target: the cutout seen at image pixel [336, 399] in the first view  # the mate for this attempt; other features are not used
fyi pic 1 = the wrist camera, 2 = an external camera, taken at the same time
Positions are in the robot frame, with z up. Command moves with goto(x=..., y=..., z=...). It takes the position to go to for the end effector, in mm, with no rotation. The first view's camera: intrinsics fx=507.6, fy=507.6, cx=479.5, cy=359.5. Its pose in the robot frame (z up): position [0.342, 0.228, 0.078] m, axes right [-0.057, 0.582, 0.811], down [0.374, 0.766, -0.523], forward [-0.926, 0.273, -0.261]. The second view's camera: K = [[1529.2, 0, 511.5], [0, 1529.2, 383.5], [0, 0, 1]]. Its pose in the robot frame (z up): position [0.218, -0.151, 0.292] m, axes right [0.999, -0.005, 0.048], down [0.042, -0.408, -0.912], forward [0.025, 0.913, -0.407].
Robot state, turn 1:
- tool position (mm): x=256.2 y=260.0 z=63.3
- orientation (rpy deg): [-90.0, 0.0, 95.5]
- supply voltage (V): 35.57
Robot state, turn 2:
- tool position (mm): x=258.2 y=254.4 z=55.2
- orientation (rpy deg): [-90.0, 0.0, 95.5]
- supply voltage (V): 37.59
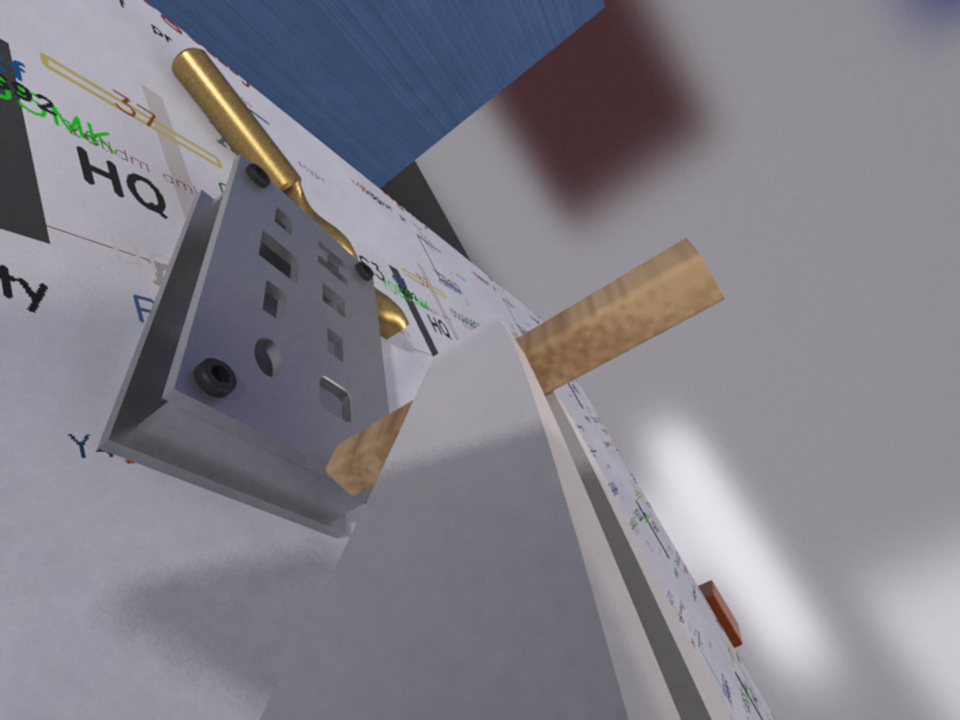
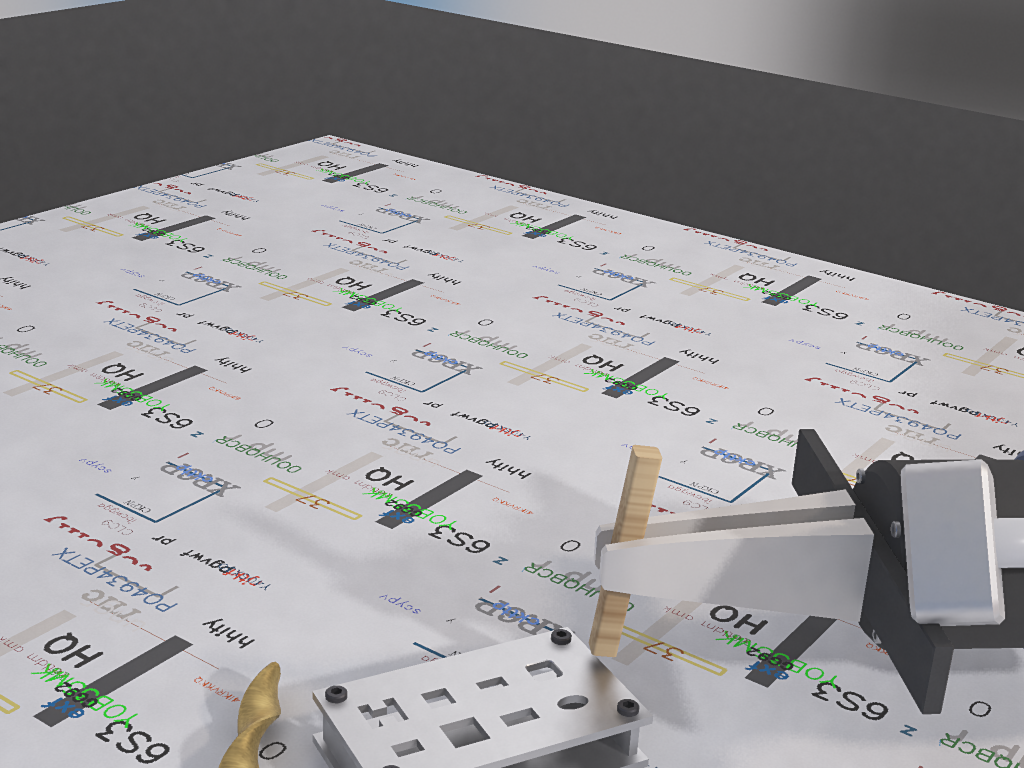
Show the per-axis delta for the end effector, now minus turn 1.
x=2.0 y=-5.6 z=-8.1
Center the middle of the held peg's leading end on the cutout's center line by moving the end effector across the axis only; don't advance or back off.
goto(x=239.7, y=245.7, z=55.2)
